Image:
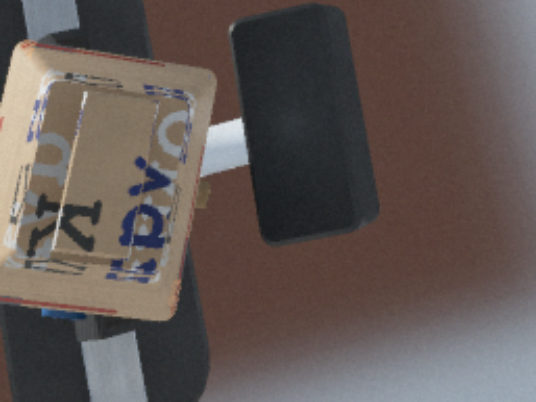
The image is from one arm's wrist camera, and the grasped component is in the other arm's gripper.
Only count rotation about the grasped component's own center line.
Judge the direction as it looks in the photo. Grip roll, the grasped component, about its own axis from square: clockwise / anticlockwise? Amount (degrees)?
clockwise, 22°
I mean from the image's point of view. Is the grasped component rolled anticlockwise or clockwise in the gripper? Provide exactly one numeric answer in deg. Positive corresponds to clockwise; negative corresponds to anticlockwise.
22
